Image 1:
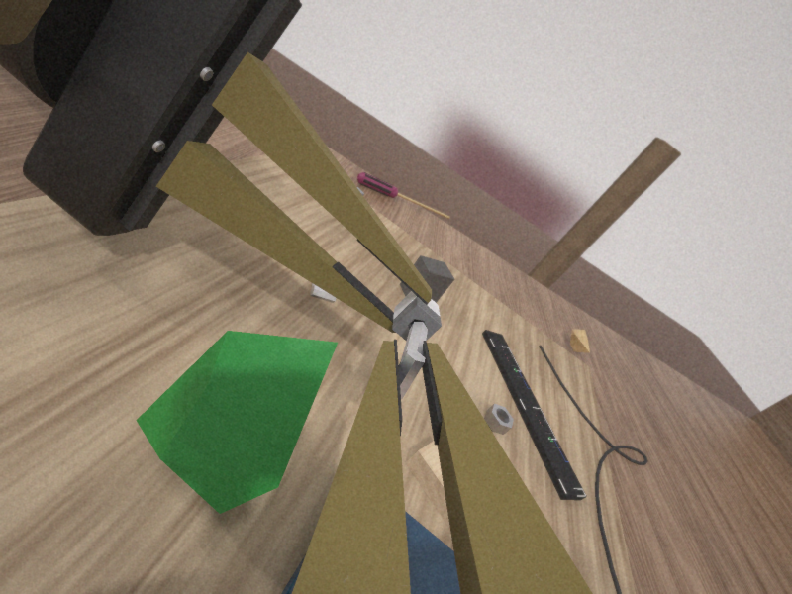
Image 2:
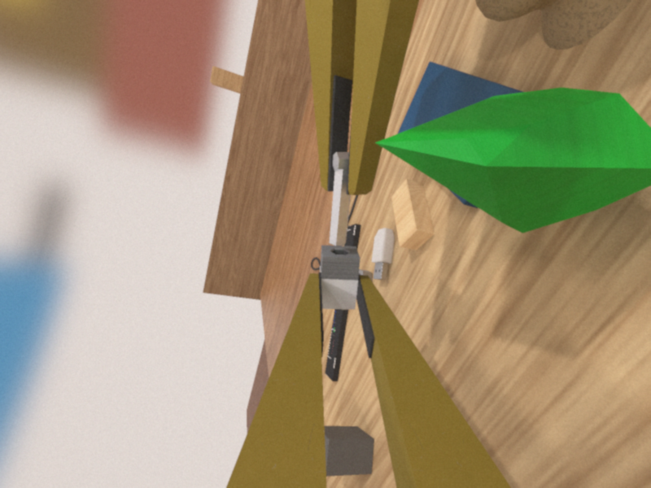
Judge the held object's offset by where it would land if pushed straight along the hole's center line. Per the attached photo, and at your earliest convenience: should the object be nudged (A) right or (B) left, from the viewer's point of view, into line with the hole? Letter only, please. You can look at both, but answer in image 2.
A

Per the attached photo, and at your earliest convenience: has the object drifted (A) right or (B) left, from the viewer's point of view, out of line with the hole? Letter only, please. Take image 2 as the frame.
B

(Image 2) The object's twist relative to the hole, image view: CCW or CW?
CCW

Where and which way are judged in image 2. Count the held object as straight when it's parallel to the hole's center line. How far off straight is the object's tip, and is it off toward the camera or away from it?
8°, away from the camera
